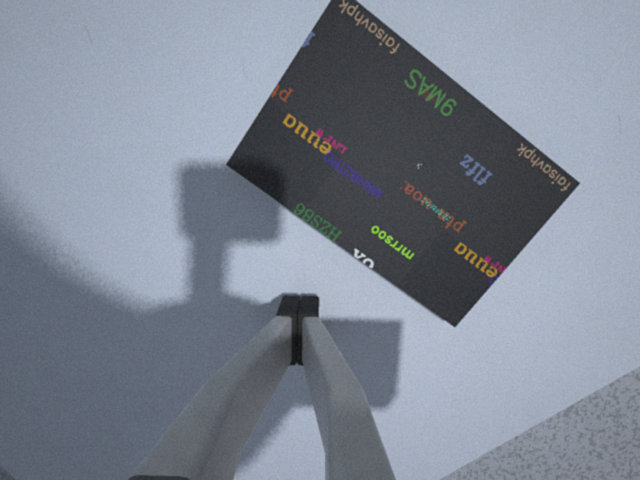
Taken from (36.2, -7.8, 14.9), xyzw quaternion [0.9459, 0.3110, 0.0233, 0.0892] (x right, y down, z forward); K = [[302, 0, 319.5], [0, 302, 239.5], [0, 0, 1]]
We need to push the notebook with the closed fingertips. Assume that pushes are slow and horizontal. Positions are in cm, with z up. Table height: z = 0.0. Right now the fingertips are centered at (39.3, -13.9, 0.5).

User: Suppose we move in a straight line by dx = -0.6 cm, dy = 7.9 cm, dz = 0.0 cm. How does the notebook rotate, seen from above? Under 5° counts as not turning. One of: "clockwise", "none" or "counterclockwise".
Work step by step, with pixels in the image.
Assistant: The push goes from (300, 318) to (387, 184).
In the image, it goes mostly up.
The center of mass is at (399, 174).
The push's line passes through the center of mass.
Pushing up, through the center of mass, slides it with almost no turn.
Answer: none
